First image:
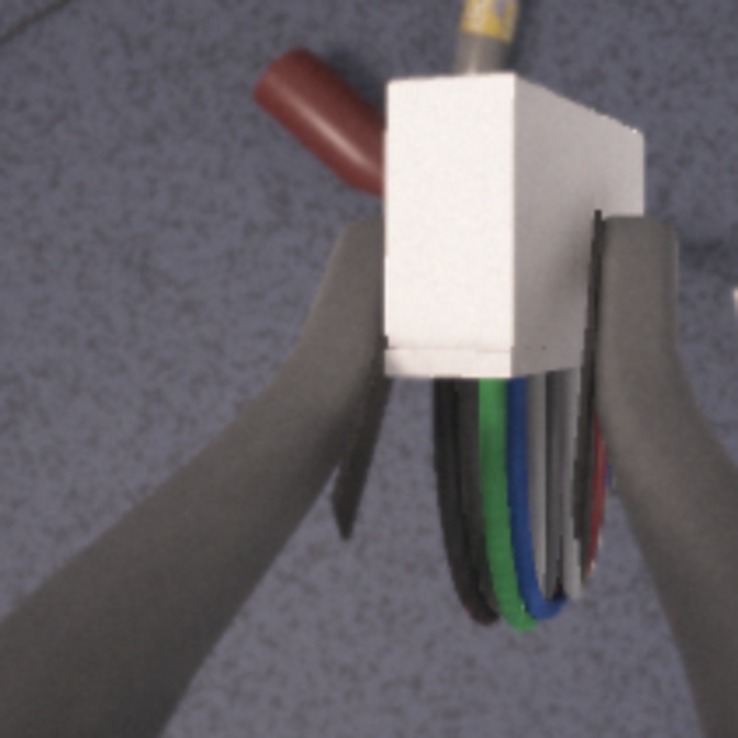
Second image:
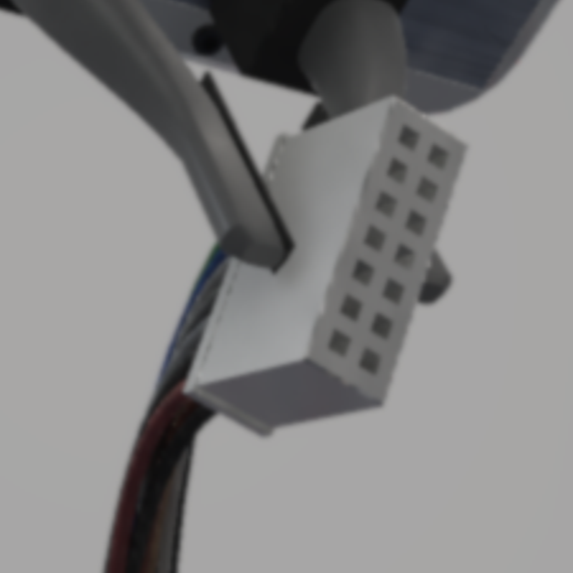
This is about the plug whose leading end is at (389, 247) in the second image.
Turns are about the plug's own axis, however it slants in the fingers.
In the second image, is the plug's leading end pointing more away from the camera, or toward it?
toward

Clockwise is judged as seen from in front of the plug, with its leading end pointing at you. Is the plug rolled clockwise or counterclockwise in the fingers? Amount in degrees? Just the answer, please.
clockwise, 17 degrees

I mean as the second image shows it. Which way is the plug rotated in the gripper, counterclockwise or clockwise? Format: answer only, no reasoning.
clockwise

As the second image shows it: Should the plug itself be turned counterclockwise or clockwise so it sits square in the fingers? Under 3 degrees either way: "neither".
counterclockwise

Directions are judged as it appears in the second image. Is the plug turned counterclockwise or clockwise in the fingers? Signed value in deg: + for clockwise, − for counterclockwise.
17
